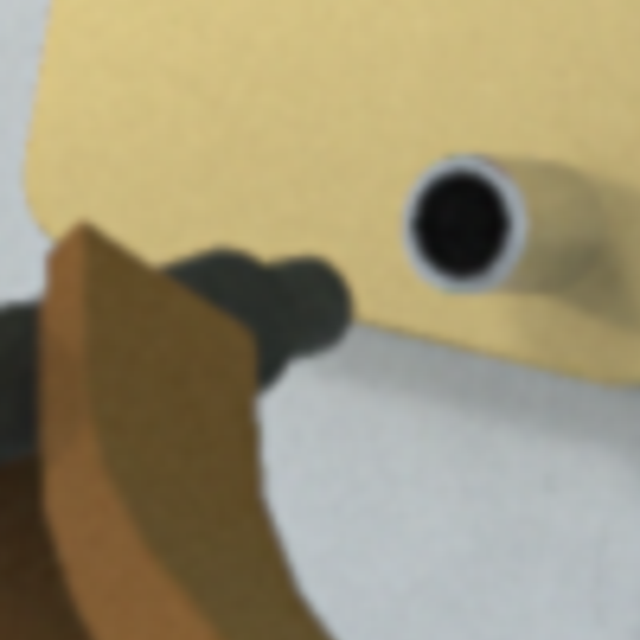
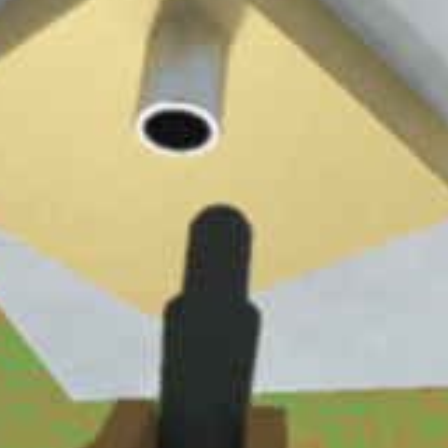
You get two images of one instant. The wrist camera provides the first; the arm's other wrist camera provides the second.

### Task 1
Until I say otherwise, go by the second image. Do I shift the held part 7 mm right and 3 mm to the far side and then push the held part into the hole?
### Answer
Not yet. That move goes the wrong way. Swing the held part's tail end 6.7° to the far side, pivoting on its tip. Move the held part 7 mm left and 3 mm to the far side. Then push it straight in.
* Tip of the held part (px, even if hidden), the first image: (318, 302)
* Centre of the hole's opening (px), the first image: (460, 224)
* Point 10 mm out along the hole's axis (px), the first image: (403, 223)
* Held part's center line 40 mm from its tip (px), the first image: (50, 369)
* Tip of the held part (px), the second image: (221, 220)
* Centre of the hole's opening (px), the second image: (177, 130)
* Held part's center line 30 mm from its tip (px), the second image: (202, 424)
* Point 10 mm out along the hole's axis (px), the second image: (169, 189)
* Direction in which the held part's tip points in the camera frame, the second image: [0.05, -0.88, 0.47]
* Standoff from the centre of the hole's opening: 16 mm
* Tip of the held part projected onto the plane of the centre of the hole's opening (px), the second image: (231, 121)
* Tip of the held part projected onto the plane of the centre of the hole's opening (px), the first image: (415, 299)
